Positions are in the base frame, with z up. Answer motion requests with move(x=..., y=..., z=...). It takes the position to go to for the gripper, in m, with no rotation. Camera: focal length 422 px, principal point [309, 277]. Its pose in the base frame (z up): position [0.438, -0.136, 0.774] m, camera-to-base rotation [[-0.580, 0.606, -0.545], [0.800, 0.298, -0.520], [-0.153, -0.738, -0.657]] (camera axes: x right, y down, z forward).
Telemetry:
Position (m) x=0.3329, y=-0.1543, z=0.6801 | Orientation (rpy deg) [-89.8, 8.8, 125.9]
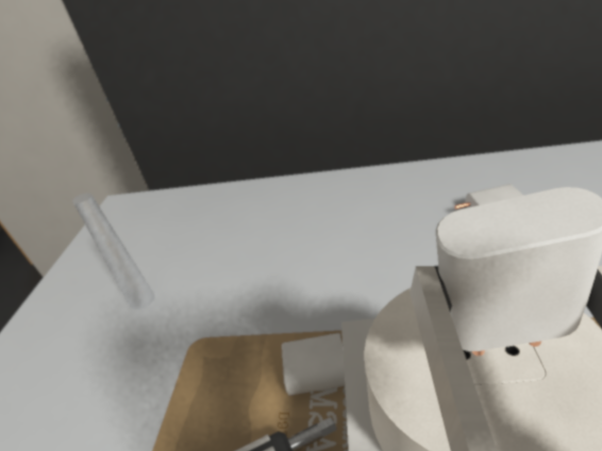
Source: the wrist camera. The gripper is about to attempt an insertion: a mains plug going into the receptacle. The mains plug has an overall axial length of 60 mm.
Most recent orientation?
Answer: [-89.8, 8.8, 125.9]
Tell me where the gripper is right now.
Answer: x=0.3329, y=-0.1543, z=0.6801
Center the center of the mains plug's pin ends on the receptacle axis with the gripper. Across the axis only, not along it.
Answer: move(x=0.3235, y=-0.1616, z=0.6801)
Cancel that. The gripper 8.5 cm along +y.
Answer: move(x=0.3329, y=-0.0693, z=0.6801)
